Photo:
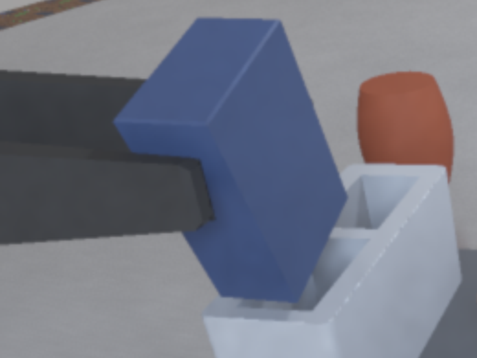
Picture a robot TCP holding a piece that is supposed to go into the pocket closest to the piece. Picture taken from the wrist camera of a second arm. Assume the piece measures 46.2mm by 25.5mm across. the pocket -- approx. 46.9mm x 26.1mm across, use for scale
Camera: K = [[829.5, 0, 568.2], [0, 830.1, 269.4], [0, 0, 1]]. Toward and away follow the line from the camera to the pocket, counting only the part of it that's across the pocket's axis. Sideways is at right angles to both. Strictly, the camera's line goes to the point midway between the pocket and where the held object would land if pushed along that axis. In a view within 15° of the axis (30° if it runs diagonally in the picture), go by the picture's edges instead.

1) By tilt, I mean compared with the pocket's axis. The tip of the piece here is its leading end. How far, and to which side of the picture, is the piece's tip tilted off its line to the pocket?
8° to the right
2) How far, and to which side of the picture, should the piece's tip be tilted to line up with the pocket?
8° to the left
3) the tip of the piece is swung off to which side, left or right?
right
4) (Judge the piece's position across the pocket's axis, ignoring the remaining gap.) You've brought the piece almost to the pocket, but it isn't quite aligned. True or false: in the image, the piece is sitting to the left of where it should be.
True
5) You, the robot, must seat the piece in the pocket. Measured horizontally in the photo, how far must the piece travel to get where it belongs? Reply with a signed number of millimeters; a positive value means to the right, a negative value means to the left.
+3.8 mm
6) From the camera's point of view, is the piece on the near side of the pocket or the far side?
The near side.
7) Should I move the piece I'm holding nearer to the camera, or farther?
I should move it farther.
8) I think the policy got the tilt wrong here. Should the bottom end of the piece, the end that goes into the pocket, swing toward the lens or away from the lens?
toward
